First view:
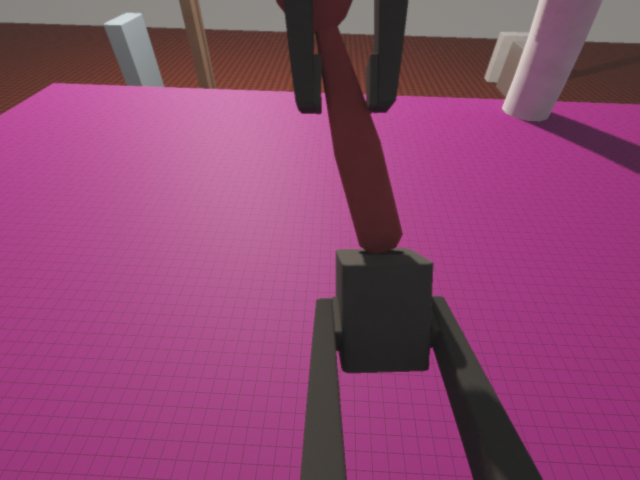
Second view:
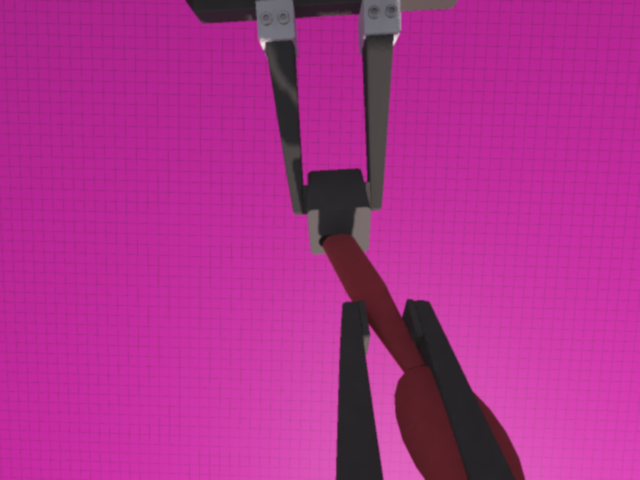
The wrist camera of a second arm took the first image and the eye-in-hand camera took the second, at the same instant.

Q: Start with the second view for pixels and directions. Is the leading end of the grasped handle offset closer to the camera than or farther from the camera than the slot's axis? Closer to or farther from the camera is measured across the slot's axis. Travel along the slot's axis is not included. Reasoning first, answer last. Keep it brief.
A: The second view: leading end at x=335, y=238, slot at x=335, y=241
The first view: leading end at x=383, y=249, slot at x=381, y=252
Let g be the gap along the axis, d the offset away from the second view's camera, and s the offset to the right in the second view
s ≈ 0.1 mm
In the second view it looks -1.3 mm out along the axis: 0.66 g + 0.75 d = -1.3
In the first view it looks 0.9 mm out along the axis: 0.98 g + 0.18 d - 0.05 s = 0.9
Solving: g = 1.5 mm, d = -3.0 mm
Answer: closer
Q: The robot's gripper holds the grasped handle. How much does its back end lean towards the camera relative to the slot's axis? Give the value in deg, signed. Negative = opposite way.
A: 4
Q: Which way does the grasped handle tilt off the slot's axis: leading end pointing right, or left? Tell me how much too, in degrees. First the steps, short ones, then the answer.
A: Leading end at x=335, y=238
50 mm back along its center line: x=380, y=311
If it were straight, that would be at x=343, y=324
The difference has a component of 37.3 px right
At about 2.66 px/mm, that's 37.3 / 2.66 = 14.0 mm
Its back end leans asin(14.0 / 50) = 16° that way, so its leading end points left
Answer: left, 16 deg
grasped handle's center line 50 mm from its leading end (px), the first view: x=347, y=111
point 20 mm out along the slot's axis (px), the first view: x=382, y=199
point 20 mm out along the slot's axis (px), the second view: x=338, y=269
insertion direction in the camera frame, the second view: [-0.03, -0.65, 0.76]
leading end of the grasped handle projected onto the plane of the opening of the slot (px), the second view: x=335, y=236
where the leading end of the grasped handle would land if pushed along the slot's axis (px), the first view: x=383, y=253
